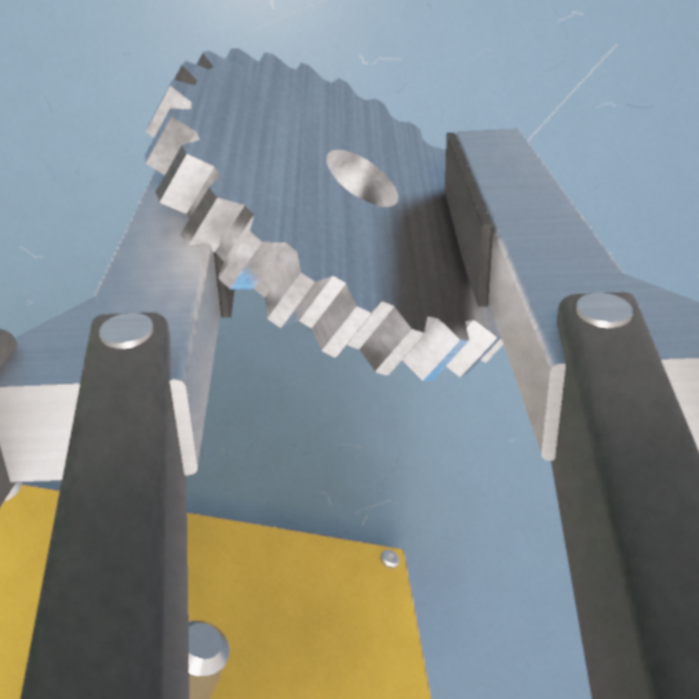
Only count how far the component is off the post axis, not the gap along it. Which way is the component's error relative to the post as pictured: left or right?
Left

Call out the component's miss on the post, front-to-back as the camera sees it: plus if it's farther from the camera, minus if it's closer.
+2.4 mm

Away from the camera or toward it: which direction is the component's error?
Away from the camera.

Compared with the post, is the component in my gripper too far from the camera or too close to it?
It's too far from the camera.

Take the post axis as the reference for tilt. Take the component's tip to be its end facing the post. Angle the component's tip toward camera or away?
toward

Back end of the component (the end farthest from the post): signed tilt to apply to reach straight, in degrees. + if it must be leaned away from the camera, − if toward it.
3°

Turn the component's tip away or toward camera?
toward

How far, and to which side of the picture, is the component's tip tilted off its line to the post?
14° to the left

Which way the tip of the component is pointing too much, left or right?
It points too much to the left.
